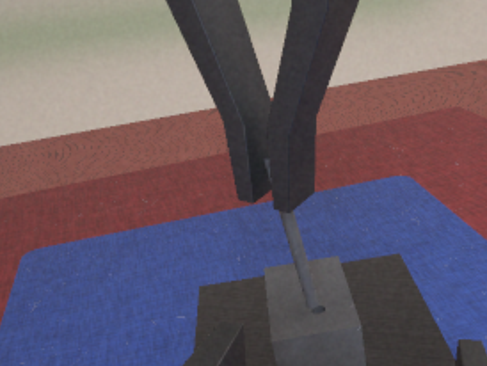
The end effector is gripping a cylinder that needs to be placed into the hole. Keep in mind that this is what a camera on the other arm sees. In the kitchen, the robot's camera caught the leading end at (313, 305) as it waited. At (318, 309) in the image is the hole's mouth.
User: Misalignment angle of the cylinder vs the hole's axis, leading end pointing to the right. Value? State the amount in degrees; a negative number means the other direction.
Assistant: +6

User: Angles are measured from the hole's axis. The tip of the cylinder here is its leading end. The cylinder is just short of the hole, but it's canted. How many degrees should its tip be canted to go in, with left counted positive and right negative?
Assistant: +6°

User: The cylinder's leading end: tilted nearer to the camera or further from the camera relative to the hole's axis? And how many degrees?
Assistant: nearer, 7°

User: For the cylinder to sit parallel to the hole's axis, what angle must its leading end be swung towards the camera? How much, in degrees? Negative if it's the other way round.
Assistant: -7

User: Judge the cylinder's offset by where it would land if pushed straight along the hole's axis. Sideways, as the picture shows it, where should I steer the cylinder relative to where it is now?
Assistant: Further right

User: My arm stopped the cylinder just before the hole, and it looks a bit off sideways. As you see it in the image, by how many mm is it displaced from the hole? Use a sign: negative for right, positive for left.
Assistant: +2 mm

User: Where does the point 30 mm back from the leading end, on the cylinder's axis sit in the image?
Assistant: (294, 240)

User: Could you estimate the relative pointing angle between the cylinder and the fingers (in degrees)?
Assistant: 18°

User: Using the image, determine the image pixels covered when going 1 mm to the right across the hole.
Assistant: 2.3

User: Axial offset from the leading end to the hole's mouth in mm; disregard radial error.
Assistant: 2 mm

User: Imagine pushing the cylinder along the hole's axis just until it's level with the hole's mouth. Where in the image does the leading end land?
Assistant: (314, 308)
